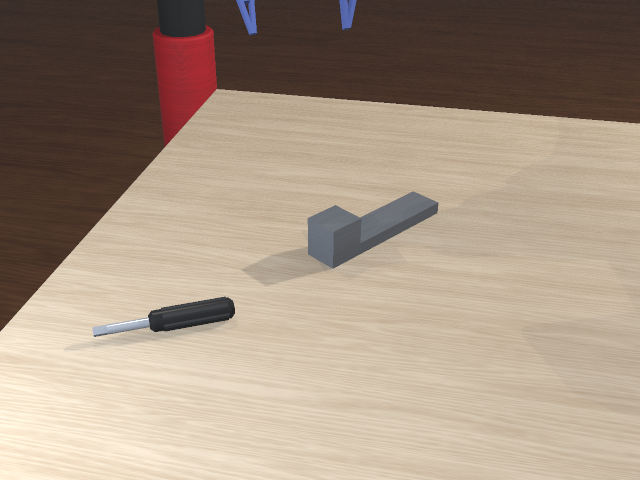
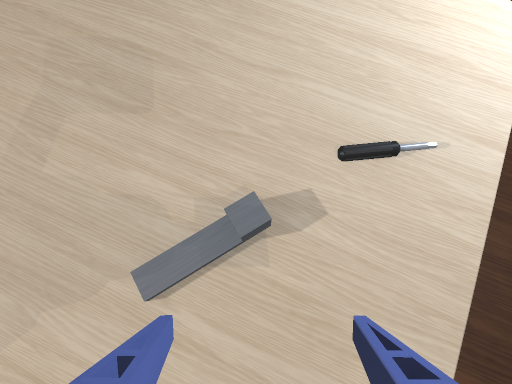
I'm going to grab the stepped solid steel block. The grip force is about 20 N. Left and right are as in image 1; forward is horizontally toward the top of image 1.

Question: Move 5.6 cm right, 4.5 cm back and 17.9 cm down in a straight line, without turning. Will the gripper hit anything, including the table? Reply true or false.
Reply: true
